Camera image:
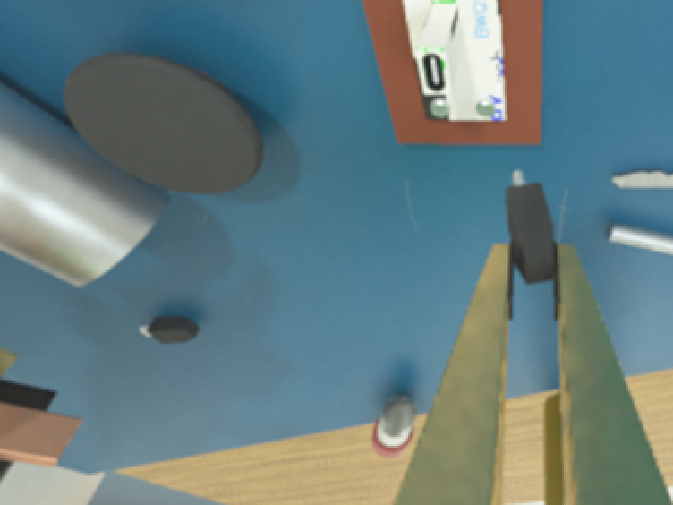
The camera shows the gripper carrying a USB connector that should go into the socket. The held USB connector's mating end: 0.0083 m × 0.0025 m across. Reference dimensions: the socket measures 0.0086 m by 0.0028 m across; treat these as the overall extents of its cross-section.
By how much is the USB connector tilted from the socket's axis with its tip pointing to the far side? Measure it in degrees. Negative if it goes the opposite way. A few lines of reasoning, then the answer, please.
Tip at (518, 182)
20 mm back along its center line: (534, 248)
If it were straight, that would be at (515, 251)
The difference has a component of 3.4 px to the near side
At about 2.98 px/mm, that's 3.4 / 2.98 = 1.1 mm
Its rear end leans asin(1.1 / 20) = 3° that way, so its tip points to the far side
Answer: +3
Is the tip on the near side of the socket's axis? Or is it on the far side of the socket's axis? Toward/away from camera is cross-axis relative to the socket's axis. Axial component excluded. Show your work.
Tip at (518, 182), socket at (433, 72)
Gap along the axis ≈ 12.6 mm
Pushed straight in, it lands at (519, 148)
Its miss has a component of 61.3 px to the far side
Scale that way ≈ 3.26 px/mm
Offset = 61.3 / 3.26 = 18.8 mm
Answer: far side
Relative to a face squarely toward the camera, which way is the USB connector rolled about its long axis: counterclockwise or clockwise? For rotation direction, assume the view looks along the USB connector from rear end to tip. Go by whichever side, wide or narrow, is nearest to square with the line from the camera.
clockwise
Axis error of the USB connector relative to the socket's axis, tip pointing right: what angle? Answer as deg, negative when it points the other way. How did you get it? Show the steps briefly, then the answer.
Tip at (518, 182)
20 mm back along its center line: (534, 248)
If it were straight, that would be at (515, 251)
The difference has a component of 17.7 px right
At about 4.74 px/mm, that's 17.7 / 4.74 = 3.7 mm
Its rear end leans asin(3.7 / 20) = 11° that way, so its tip points left
Answer: -11
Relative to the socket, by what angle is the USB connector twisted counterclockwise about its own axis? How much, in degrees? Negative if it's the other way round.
0
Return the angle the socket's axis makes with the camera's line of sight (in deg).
34 degrees
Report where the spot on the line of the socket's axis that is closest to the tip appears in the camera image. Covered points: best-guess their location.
(424, 105)
